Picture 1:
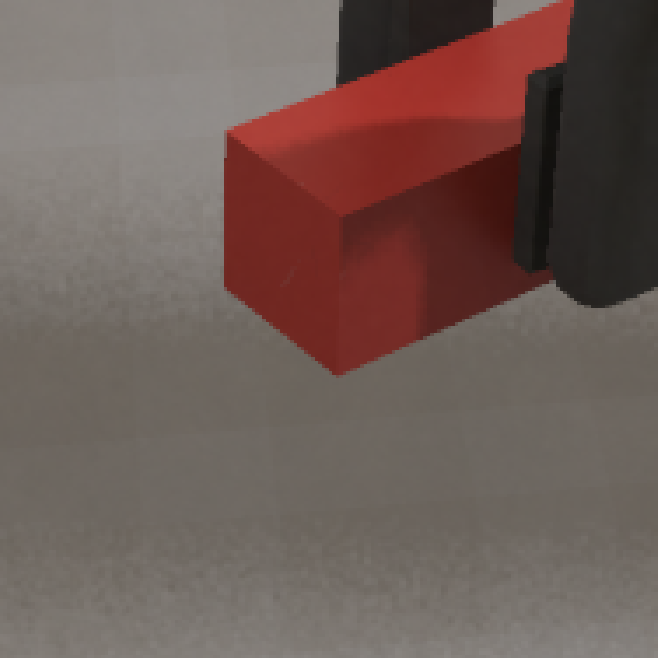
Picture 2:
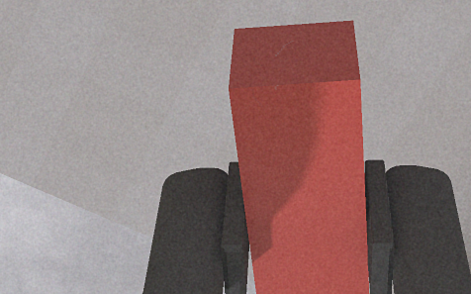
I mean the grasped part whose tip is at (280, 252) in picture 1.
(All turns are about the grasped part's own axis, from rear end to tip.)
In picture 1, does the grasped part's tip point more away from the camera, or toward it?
Toward
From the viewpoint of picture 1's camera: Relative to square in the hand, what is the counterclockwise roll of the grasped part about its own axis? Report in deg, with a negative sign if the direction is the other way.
0
